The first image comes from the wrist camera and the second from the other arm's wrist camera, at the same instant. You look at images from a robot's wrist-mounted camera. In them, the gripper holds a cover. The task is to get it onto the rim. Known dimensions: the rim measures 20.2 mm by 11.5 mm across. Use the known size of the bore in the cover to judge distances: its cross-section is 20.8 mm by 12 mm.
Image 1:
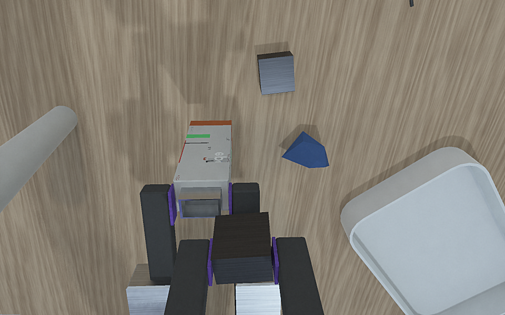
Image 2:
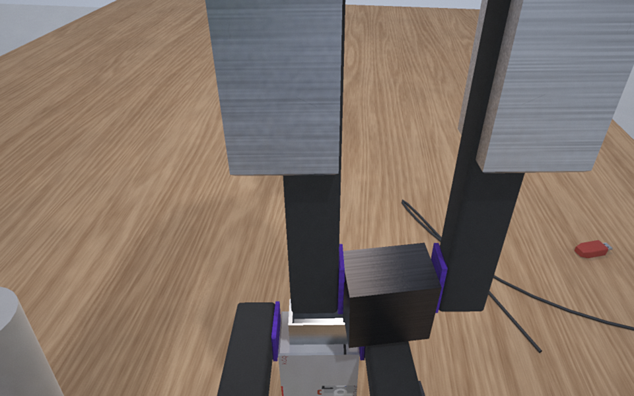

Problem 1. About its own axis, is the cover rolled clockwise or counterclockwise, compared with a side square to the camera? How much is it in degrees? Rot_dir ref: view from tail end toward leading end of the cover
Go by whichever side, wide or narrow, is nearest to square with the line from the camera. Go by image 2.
Counterclockwise, 18°
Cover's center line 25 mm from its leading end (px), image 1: [242, 267]
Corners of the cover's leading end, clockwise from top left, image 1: [215, 215], [268, 211], [270, 235], [220, 239]
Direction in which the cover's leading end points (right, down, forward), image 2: [0.04, 0.74, 0.67]
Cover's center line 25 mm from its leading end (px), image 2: [388, 272]
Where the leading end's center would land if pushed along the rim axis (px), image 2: [382, 328]
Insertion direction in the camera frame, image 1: [-0.03, -0.47, 0.88]
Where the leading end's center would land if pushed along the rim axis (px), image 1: [243, 220]
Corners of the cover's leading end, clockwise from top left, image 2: [341, 303], [414, 295], [429, 339], [348, 348]
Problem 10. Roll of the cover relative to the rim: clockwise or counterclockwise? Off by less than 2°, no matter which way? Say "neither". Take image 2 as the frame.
Counterclockwise
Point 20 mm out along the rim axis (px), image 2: [317, 269]
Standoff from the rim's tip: 0.0041 m
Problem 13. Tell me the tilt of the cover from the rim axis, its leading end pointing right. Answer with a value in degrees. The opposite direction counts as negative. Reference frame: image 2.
1
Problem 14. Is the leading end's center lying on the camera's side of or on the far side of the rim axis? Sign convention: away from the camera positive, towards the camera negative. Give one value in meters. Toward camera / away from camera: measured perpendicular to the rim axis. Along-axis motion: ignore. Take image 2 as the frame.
-0.0054
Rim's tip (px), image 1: [200, 208]
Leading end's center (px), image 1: [243, 225]
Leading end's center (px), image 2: [383, 320]
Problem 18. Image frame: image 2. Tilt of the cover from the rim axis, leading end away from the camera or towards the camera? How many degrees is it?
Away, 7°
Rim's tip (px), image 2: [318, 311]
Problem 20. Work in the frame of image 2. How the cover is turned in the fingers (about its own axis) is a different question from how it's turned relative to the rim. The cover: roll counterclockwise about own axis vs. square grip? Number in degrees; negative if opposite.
6
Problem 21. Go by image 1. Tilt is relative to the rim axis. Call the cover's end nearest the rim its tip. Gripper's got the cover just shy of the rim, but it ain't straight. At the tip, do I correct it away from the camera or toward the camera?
Away
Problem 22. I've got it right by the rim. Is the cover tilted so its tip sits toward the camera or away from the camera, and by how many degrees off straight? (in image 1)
Tip toward the camera, 7°
